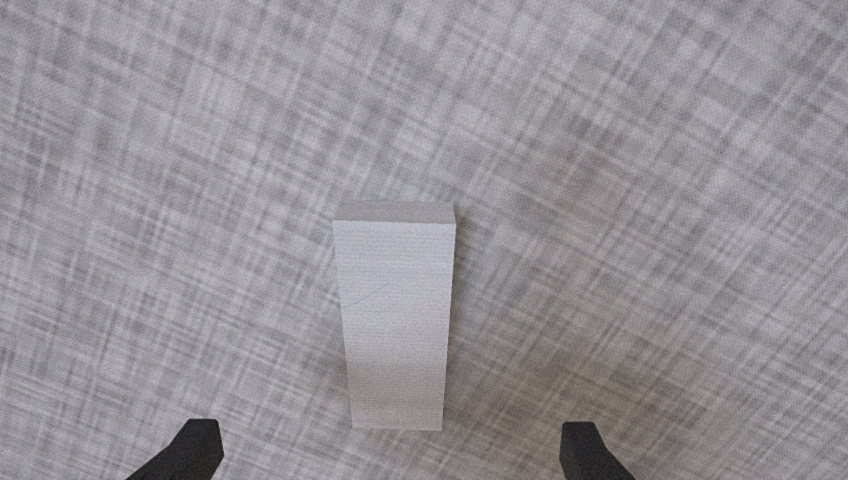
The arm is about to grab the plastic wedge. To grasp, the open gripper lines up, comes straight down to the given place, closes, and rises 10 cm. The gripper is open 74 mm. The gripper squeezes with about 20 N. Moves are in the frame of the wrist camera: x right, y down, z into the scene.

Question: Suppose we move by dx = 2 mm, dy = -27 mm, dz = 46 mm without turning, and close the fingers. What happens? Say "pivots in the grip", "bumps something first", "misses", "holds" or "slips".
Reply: holds

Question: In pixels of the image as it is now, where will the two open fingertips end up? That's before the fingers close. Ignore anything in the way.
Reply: (290, 291) and (523, 291)

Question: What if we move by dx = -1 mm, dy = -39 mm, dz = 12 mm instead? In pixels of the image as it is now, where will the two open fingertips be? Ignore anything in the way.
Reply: (240, 257) and (542, 257)

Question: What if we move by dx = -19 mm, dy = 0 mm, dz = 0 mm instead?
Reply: (136, 437) and (471, 440)

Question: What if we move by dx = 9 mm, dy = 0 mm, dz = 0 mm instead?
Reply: (261, 437) and (599, 440)

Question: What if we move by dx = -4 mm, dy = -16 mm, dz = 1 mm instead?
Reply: (204, 366) and (538, 367)
